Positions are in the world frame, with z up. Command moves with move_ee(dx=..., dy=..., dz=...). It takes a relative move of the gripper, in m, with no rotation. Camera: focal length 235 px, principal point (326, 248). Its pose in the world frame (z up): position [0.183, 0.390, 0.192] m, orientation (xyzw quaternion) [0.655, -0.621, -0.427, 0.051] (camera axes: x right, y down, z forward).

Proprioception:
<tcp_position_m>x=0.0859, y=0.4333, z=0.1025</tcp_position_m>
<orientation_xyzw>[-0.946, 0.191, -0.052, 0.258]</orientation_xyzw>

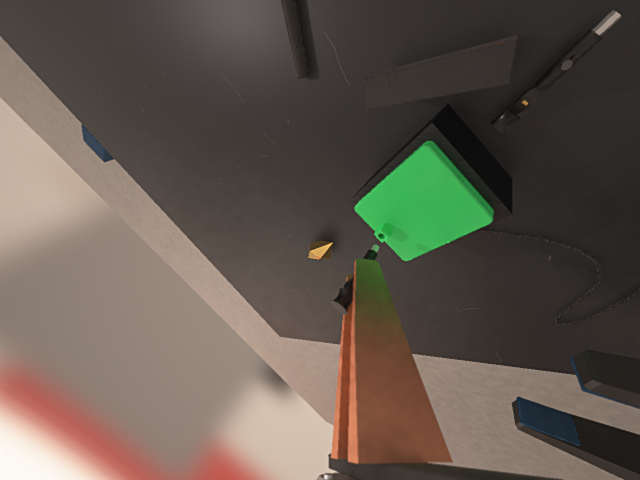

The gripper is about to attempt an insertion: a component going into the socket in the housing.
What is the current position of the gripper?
x=0.0859, y=0.4333, z=0.1025
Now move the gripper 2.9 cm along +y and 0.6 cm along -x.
move_ee(dx=-0.0060, dy=0.0290, dz=0.0000)
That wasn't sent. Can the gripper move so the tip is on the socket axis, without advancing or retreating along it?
move_ee(dx=0.0018, dy=0.0001, dz=0.0000)
